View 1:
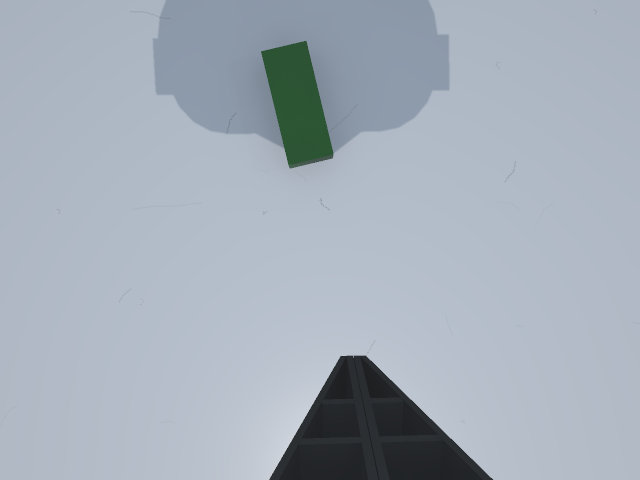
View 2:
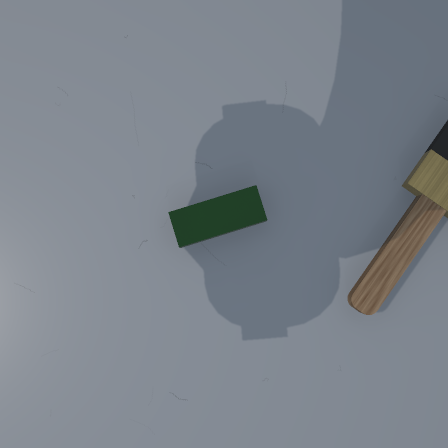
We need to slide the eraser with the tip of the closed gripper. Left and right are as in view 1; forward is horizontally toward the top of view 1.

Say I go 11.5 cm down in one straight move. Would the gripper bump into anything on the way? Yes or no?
No
